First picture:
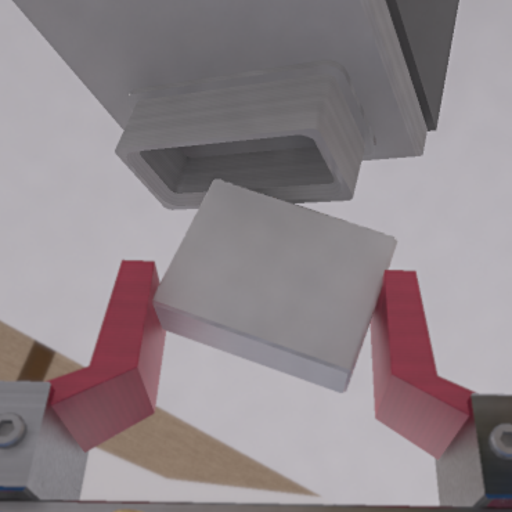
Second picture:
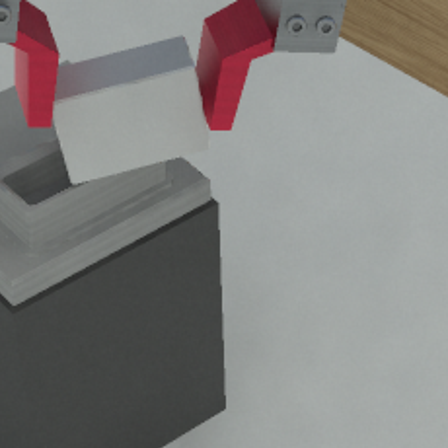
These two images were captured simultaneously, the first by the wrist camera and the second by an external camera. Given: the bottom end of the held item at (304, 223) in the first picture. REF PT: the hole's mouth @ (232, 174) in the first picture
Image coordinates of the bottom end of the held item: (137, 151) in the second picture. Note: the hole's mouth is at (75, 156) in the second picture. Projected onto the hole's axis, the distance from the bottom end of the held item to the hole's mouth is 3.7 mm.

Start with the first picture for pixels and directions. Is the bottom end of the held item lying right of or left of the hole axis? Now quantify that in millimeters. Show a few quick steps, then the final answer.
Leading end at (304, 223), hole at (232, 174)
Gap along the axis ≈ 3.7 mm
Pushed straight in, it lands at (308, 208)
Its miss has a component of 82.8 px right
Scale that way ≈ 4.85 px/mm
Offset = 82.8 / 4.85 = 17.1 mm
Answer: right, 17.1 mm
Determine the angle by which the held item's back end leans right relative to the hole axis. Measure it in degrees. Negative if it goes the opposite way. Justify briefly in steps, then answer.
Leading end at (304, 223)
20 mm back along its center line: (269, 305)
If it were straight, that would be at (281, 307)
The difference has a component of 12.0 px left
At about 5.12 px/mm, that's 12.0 / 5.12 = 2.3 mm
Its back end leans asin(2.3 / 20) = 7° that way, so its leading end points right
Answer: -7
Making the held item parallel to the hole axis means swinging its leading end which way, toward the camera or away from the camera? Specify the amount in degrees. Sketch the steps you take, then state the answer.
If it were straight, the held item would be seen about 58° from end-on
It's seen about 60° from end-on
Its back end leans 60 - 58 = 2° away from the camera, so its leading end points toward the camera
Answer: away, 2 degrees
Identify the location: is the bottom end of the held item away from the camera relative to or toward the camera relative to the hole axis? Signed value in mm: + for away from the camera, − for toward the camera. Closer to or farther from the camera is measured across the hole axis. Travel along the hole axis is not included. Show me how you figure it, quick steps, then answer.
The first picture: leading end at (304, 223), hole at (232, 174)
The second picture: leading end at (137, 151), hole at (75, 156)
Let g be the gap along the axis, d the offset away from the first picture's camera, and s the offset to the right in the first picture
s ≈ 17.1 mm
In the first picture it looks 4.3 mm out along the axis: 0.83 g + 0.56 d - 0.04 s = 4.3
In the second picture it looks -0.1 mm out along the axis: 0.76 g - 0.65 d - 0.04 s = -0.1
Solving: g = 3.7 mm, d = 3.4 mm
Answer: +3.4
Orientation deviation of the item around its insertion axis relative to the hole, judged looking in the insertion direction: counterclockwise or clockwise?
clockwise
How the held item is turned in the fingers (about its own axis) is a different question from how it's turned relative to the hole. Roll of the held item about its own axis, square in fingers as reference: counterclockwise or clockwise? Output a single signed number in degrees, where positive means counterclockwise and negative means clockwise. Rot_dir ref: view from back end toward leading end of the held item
+1
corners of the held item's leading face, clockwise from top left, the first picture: (217, 178), (395, 237), (386, 266), (222, 211)
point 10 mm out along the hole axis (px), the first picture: (218, 214)
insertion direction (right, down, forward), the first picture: [0.21, -0.87, 0.45]
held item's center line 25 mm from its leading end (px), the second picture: (120, 82)
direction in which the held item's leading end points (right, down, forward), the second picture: [0.08, 0.59, 0.81]
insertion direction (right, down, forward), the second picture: [-0.03, 0.63, 0.77]
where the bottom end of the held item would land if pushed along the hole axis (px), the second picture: (137, 162)
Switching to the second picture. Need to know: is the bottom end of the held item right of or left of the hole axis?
right
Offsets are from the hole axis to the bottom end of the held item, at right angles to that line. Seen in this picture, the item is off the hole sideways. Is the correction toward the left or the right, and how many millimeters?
Toward the left, 16.9 mm
